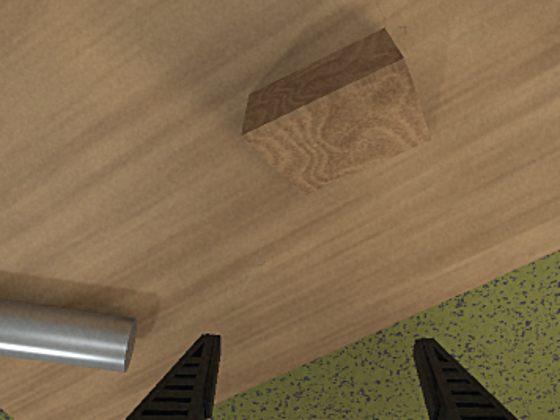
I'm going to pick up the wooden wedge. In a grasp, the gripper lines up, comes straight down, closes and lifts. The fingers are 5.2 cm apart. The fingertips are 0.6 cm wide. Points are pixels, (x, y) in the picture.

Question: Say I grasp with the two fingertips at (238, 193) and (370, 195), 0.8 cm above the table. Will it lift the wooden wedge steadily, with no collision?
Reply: No.
